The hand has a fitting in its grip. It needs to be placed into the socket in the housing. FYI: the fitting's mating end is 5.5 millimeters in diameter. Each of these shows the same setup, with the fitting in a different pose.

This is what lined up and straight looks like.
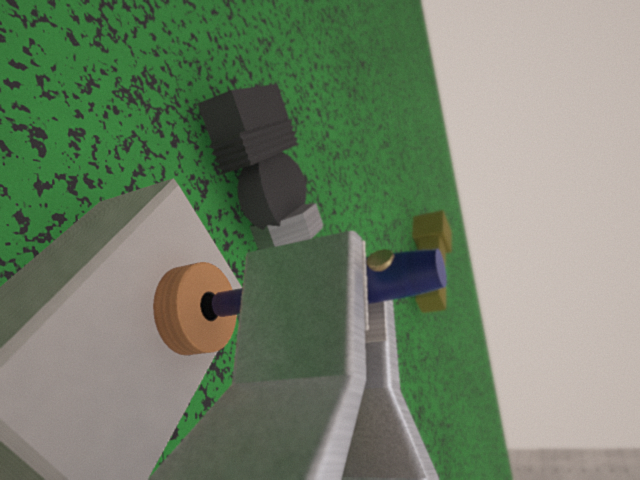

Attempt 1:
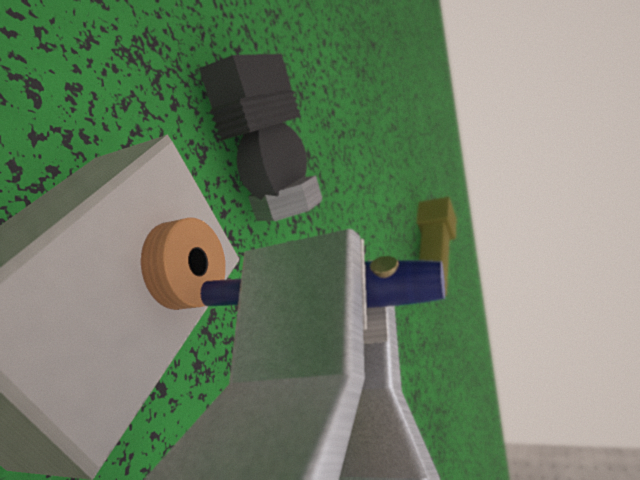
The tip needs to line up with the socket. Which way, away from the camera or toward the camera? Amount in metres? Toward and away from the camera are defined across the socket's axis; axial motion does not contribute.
away, 0.003 m
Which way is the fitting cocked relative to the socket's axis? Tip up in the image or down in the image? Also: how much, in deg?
up, 4°
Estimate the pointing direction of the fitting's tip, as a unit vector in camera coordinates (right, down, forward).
[-0.95, 0.08, 0.31]

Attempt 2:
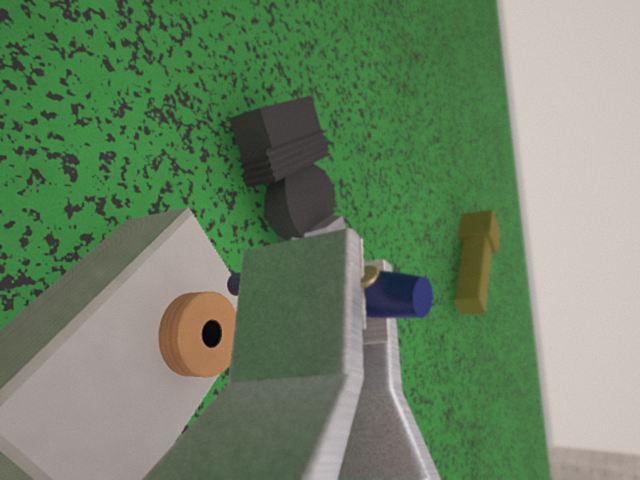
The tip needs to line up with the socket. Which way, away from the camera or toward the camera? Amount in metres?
toward, 0.001 m
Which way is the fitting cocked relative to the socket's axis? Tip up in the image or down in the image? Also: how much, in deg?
up, 6°
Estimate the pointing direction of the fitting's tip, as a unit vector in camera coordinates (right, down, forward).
[-0.76, 0.01, 0.65]

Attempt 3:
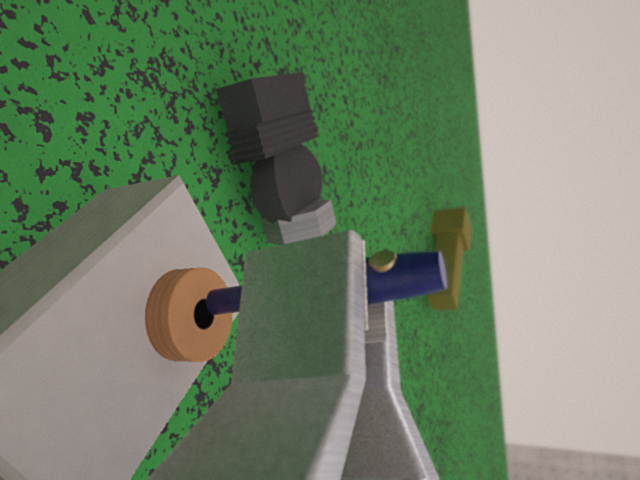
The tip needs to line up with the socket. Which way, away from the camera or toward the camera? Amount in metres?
toward, 0.001 m
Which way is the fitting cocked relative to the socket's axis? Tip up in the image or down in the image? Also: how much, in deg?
down, 5°
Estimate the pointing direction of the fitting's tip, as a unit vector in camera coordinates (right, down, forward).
[-0.92, 0.16, 0.36]

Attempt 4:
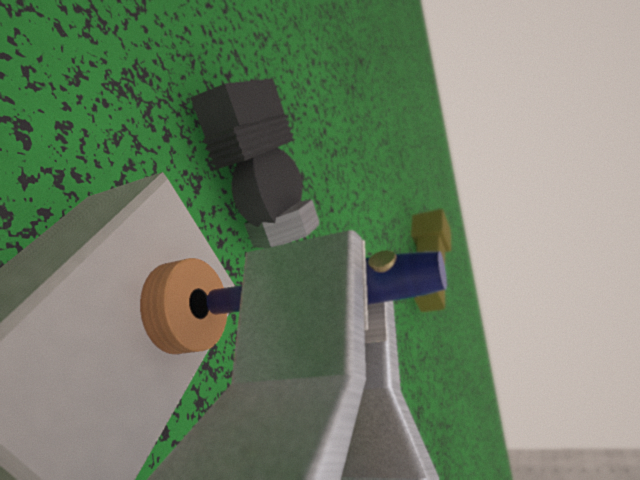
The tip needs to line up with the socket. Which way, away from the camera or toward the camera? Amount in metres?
toward, 0.002 m
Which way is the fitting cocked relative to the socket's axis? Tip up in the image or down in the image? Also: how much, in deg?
up, 1°
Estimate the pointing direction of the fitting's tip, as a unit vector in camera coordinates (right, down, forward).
[-0.92, 0.16, 0.37]

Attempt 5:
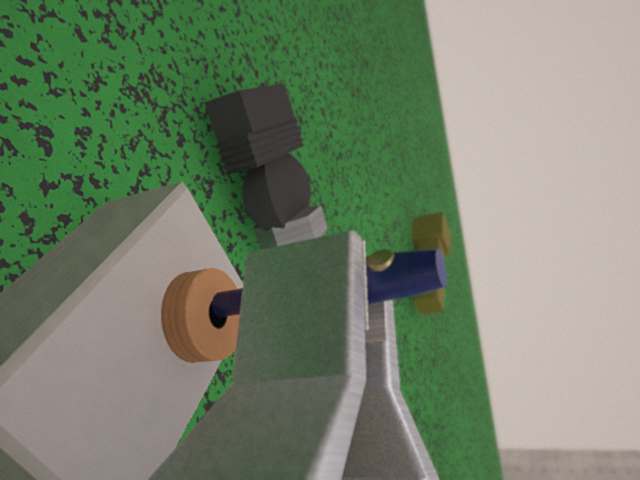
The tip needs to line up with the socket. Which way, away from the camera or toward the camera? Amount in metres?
toward, 0.001 m
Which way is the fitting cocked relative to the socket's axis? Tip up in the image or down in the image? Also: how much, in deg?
down, 1°
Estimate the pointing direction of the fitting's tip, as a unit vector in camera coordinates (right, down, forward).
[-0.89, 0.19, 0.42]

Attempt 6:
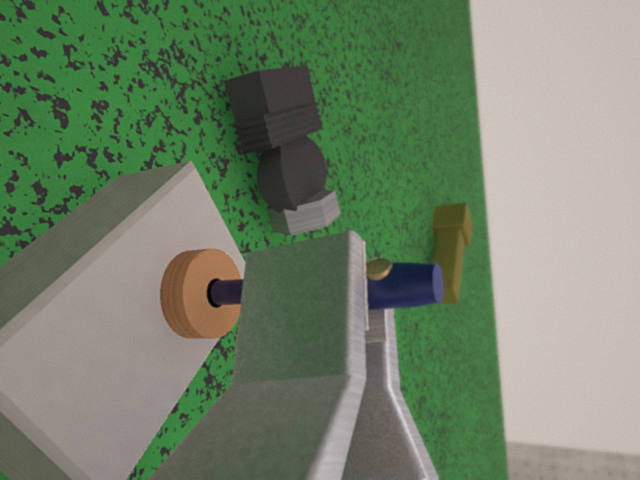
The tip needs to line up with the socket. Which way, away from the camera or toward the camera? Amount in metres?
0.000 m
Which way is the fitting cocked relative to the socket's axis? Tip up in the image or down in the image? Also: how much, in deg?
0°
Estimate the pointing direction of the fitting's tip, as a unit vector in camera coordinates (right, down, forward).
[-0.88, 0.08, 0.46]

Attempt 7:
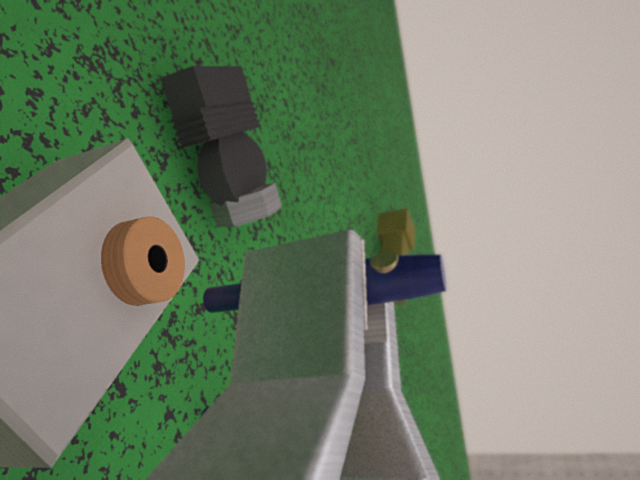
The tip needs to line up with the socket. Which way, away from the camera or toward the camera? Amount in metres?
away, 0.003 m
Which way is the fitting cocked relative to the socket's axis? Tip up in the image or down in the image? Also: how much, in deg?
up, 2°
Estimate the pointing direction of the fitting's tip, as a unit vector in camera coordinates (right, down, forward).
[-0.94, 0.14, 0.32]
